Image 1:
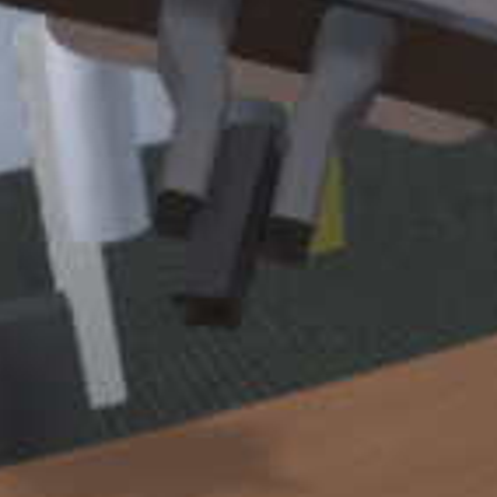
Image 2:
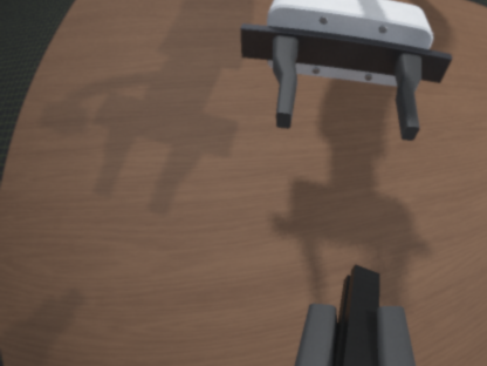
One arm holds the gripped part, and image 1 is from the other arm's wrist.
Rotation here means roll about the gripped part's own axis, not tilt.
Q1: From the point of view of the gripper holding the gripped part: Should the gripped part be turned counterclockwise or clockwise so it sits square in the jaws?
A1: counterclockwise
